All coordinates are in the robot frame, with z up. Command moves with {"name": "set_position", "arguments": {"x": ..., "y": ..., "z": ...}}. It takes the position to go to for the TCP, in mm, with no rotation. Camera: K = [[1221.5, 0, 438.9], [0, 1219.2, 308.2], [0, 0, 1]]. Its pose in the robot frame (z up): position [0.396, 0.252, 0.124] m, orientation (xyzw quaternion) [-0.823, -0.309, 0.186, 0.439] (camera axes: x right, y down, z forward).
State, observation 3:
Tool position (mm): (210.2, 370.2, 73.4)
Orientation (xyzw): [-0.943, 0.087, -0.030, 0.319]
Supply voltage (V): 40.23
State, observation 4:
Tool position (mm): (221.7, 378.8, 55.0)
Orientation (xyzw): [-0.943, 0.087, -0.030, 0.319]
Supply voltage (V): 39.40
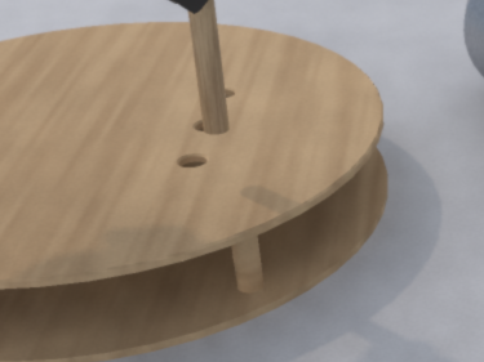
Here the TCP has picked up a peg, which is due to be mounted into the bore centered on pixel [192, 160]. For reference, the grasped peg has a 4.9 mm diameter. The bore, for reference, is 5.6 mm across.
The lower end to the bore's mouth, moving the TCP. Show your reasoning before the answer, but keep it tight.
Now at (221.7, 378.8, 55.0)
Move by (-10.8, 0.9, -10.1)
x: 221.7 - 10.8 = 210.9
y: 378.8 + 0.9 = 379.7
z: 55.0 - 10.1 = 44.9
So: {"name": "set_position", "arguments": {"x": 210.9, "y": 379.7, "z": 44.9}}
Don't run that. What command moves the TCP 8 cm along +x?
{"name": "set_position", "arguments": {"x": 301.7, "y": 378.8, "z": 55.0}}
